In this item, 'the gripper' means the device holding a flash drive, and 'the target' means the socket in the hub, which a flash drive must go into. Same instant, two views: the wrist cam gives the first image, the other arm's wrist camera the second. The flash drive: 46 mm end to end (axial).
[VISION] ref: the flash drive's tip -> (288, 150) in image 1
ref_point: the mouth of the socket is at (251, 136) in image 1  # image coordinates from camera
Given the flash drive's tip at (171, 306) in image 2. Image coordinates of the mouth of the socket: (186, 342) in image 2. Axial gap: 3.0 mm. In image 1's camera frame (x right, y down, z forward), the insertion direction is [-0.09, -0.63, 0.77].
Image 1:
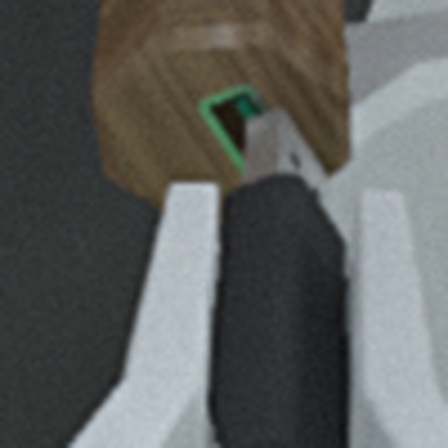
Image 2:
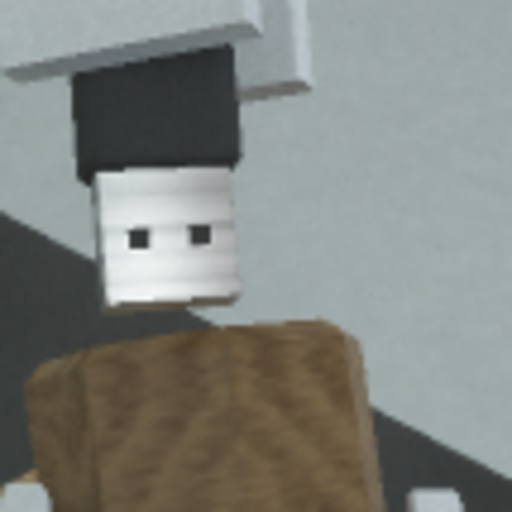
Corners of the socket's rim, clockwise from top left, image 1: (207, 106), (246, 90), (294, 165), (256, 179)
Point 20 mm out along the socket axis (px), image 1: (254, 261)
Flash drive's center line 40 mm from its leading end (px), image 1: (279, 428)
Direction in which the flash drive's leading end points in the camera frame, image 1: [-0.03, -0.61, 0.79]
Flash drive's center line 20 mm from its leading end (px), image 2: (152, 87)
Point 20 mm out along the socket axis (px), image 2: (157, 126)
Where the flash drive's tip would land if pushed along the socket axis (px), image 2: (175, 340)
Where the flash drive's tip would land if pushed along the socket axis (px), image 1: (287, 133)

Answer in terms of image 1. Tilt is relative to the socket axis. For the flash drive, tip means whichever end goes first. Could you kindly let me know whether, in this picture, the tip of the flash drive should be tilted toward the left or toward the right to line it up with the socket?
The tip should be tilted toward the left.

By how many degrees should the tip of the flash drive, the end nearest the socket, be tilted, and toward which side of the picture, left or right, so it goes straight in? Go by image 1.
3° to the left

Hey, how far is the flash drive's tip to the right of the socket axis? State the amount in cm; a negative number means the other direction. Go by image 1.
0.41

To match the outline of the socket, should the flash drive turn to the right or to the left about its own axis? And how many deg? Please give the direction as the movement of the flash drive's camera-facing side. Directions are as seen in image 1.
Right, 1 degree

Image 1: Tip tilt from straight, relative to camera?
2° away from the camera.

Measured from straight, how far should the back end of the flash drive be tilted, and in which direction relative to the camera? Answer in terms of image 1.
2°, away from the camera

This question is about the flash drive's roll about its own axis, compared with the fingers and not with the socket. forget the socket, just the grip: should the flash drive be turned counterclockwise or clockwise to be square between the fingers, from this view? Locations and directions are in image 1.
clockwise

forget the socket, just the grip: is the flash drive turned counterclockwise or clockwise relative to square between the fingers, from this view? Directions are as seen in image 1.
counterclockwise

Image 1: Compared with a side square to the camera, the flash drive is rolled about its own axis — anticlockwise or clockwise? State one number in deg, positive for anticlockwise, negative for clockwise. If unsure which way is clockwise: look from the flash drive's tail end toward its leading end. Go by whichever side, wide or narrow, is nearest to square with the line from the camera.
28

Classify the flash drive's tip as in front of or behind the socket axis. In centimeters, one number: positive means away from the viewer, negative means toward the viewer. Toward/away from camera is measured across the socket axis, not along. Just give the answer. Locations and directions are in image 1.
-0.02

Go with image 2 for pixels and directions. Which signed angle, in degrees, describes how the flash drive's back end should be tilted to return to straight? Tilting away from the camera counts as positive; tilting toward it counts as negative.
-3°

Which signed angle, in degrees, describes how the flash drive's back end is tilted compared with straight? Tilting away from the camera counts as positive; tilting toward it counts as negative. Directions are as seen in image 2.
+3°
